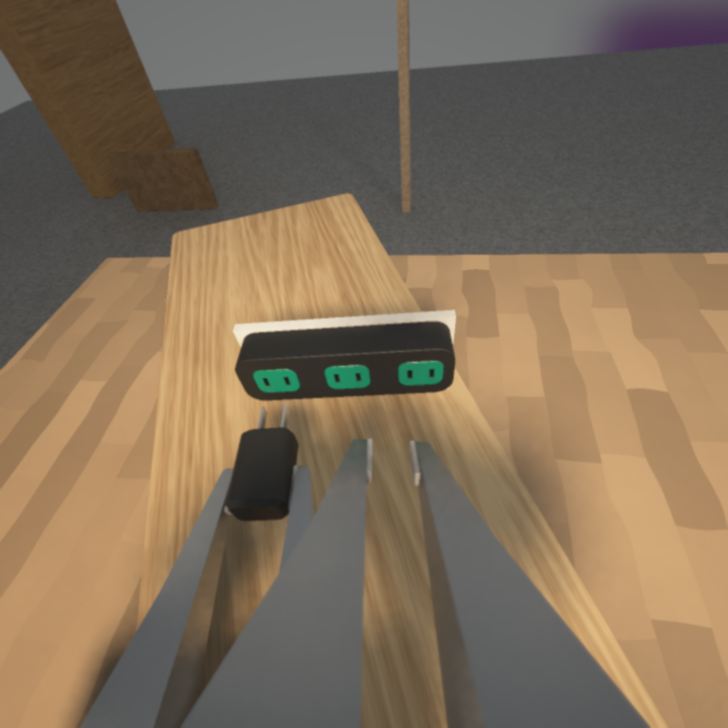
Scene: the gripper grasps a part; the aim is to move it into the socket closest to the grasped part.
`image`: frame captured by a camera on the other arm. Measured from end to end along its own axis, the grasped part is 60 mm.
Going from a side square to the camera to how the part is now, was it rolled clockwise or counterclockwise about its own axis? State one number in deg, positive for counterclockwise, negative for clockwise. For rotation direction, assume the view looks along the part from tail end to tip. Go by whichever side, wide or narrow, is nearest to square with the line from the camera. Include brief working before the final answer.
Across its tip, its midline runs from [263, 409] to [287, 408]
Square to the camera, that would run from [262, 407] to [288, 410]
So it's rolled about 20° counterclockwise
Final answer: 20
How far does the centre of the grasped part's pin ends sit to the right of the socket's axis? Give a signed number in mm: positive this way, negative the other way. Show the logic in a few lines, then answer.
Tip at [275, 408], socket at [276, 381]
Gap along the axis ≈ 18.8 mm
Pushed straight in, it lands at [280, 383]
Its miss has a component of 4.0 px right
Scale that way ≈ 1.7 px/mm
Offset = 4.0 / 1.7 = 2.4 mm
Final answer: 2.4
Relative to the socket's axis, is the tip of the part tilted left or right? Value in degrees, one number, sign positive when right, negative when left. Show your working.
Tip at [275, 408]
50 mm back along its center line: [261, 493]
If it were straight, that would be at [259, 493]
The difference has a component of 1.9 px right
At about 2.1 px/mm, that's 1.9 / 2.1 = 0.9 mm
Its tail end leans asin(0.9 / 50) = 1° that way, so its tip points left
Final answer: -1
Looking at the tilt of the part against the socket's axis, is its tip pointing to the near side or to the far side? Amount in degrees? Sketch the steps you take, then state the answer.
If it were straight, the part would be seen about 56° from end-on
It's seen about 56° from end-on
Its tail end leans 56 - 56 = 0°
Final answer: 0°
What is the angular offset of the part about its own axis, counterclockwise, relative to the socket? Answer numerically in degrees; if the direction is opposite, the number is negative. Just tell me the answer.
0
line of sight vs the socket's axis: 52°
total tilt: 1°
